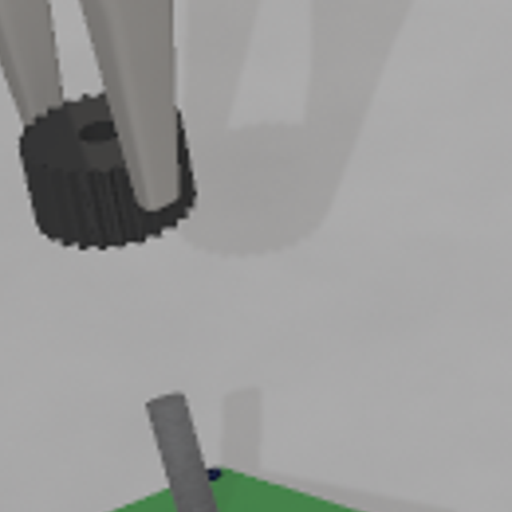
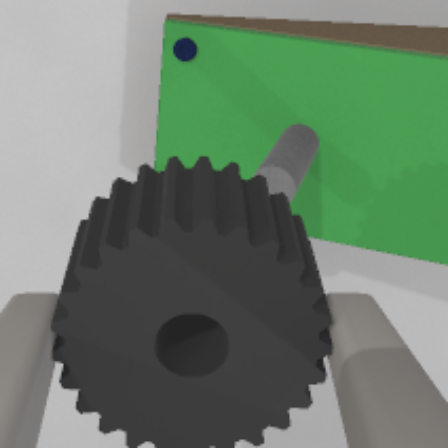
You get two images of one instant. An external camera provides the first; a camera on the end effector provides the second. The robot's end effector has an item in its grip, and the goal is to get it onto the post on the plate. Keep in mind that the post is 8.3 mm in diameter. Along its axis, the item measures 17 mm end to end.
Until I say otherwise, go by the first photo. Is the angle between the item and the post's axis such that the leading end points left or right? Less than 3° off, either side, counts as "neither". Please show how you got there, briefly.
Leading end at (116, 207)
10 mm back along its center line: (106, 163)
If it were straight, that would be at (102, 158)
The difference has a component of 3.4 px right
At about 5.08 px/mm, that's 3.4 / 5.08 = 0.7 mm
Its tail end leans asin(0.7 / 10) = 4° that way, so its leading end points left
Answer: left

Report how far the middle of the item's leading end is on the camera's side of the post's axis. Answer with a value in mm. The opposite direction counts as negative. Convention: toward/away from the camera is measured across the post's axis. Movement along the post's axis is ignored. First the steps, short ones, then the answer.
The first photo: leading end at (116, 207), post at (165, 400)
The second photo: leading end at (192, 266), post at (272, 187)
Let g be the gap along the axis, d the offset away from the first photo's camera, and s the offset to the right in the first photo
s ≈ 1.3 mm
In the first photo it looks 39.4 mm out along the axis: 0.96 g + 0.27 d = 39.4
In the second photo it looks -3.9 mm across the axis (right is positive): -1.0 d + 0.01 s = -3.9
Solving: g = 39.9 mm, d = 3.9 mm
Answer: -3.9

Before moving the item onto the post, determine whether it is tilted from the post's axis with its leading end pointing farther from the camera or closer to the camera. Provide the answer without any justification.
farther

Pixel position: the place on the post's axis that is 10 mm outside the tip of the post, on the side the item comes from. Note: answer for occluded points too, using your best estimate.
(151, 354)

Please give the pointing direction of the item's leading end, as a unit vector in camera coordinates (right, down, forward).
[0.10, 0.74, 0.67]

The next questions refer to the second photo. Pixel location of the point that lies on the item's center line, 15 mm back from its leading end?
(191, 334)

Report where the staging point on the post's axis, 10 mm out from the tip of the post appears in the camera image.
(260, 208)

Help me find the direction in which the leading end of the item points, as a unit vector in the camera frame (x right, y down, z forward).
[0.00, -0.31, 0.95]

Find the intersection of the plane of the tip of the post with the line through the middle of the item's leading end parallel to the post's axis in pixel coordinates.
(257, 170)

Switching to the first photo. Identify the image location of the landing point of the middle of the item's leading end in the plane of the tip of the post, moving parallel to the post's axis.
(170, 393)

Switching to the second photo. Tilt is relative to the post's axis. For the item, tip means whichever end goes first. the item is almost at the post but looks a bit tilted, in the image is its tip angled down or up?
its tip is angled up.

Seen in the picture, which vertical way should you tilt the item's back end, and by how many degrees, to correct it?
Up, 5°

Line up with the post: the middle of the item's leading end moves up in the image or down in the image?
down

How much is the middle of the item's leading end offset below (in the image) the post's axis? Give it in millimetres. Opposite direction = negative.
-3.0
